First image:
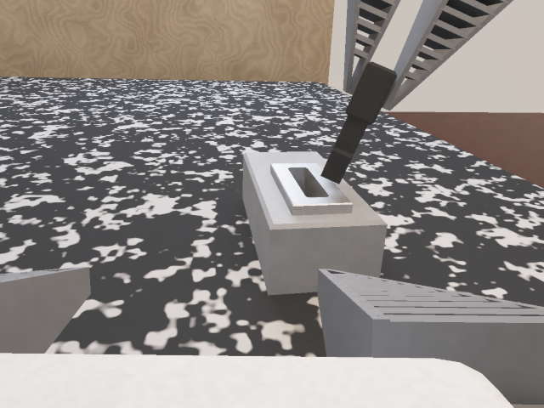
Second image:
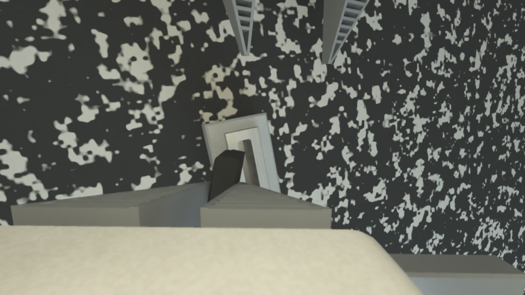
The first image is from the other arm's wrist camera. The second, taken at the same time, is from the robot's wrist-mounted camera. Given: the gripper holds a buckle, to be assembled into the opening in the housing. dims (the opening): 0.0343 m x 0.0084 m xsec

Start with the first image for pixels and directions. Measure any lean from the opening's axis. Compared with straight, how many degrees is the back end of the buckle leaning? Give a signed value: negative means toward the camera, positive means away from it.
+5°
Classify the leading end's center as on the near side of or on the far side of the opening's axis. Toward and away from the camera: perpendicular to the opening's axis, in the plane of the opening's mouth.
far side
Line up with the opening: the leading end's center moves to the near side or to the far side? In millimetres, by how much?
4.5 mm to the near side
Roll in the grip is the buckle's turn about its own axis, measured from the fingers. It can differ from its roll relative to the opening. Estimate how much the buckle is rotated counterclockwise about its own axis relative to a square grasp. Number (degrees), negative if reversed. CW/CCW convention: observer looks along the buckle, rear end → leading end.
-11
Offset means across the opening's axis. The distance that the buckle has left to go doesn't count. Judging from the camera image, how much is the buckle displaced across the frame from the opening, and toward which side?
9.6 mm toward the right
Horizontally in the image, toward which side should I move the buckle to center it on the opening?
The left.
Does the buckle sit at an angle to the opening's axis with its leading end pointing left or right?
left
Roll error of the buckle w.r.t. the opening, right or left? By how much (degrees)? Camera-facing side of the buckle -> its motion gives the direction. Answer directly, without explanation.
22° left
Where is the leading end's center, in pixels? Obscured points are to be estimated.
(332, 171)
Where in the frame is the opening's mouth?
(306, 180)
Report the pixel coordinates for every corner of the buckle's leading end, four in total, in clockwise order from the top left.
(326, 161), (342, 168), (339, 184), (320, 175)
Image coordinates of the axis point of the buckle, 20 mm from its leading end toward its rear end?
(355, 123)
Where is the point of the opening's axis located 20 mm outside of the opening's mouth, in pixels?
(310, 129)
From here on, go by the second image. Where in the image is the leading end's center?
(234, 175)
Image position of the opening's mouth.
(249, 167)
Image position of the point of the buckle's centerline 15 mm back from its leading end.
(230, 182)
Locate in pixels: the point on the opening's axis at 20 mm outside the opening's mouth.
(259, 174)
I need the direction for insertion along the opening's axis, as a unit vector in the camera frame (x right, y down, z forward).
[-0.33, -0.09, 0.94]
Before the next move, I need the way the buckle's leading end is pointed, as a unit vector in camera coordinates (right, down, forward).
[0.02, -0.14, 0.99]
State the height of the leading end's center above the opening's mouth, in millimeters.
2.9
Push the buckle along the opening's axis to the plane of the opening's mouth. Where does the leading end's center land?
(233, 174)
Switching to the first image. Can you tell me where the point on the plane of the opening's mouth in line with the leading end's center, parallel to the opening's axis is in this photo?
(331, 178)
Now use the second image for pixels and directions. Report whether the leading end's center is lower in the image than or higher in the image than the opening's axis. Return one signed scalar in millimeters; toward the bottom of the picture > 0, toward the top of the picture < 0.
+3.6
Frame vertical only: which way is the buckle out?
Toward the bottom
